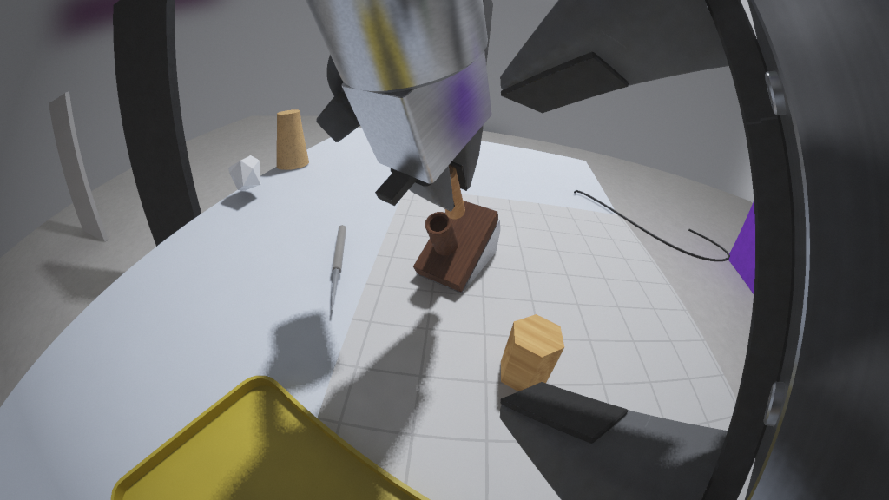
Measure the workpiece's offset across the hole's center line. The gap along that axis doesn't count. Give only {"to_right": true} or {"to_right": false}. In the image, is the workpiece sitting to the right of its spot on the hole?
{"to_right": true}
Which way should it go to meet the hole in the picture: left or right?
Left
